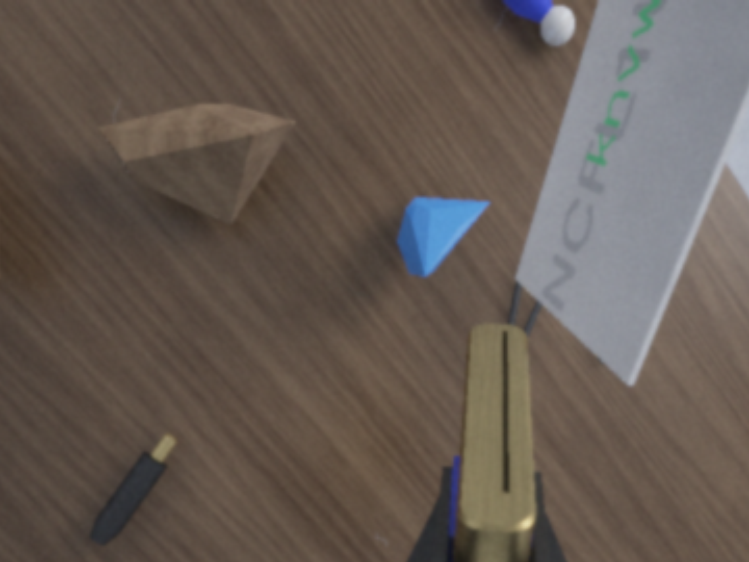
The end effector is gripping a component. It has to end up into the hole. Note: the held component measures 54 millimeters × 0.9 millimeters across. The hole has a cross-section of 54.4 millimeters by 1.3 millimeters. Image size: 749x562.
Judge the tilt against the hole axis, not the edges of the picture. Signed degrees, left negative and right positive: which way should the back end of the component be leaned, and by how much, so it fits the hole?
-11°
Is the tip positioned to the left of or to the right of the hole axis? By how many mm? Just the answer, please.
Right, 9.0 mm
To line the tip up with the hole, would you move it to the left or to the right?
Left
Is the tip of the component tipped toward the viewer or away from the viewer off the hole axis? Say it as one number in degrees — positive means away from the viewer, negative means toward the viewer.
-15
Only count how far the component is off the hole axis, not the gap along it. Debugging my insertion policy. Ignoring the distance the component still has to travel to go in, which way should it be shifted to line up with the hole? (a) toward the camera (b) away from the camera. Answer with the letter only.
b
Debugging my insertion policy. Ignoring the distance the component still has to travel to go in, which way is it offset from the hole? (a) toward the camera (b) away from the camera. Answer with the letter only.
a
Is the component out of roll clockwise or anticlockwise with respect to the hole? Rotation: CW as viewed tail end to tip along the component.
Anticlockwise
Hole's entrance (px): [505, 400]
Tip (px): [563, 324]
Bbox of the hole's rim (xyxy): [502, 333, 509, 488]
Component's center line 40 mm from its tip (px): [651, 71]
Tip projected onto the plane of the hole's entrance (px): [550, 410]
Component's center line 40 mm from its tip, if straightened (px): [604, 69]
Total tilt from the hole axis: 18°
